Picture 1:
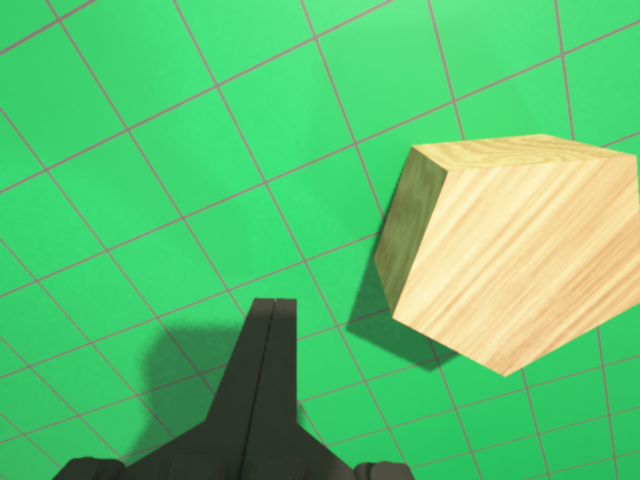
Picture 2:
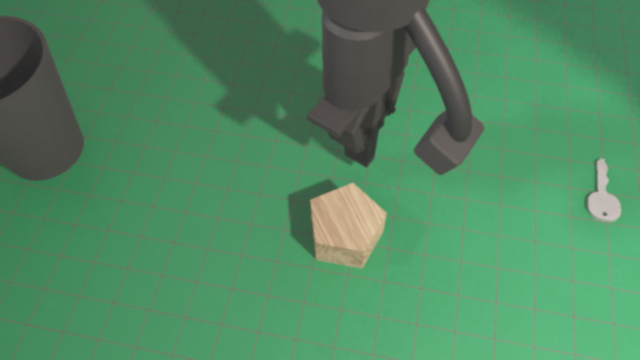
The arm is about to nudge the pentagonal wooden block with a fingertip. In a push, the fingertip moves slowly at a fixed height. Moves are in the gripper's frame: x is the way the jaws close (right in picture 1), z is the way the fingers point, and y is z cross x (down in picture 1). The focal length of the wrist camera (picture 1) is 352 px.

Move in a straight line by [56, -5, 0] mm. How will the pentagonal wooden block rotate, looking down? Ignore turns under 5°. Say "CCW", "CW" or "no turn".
CCW

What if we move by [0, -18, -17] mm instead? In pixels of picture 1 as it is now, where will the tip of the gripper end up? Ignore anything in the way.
[264, 312]
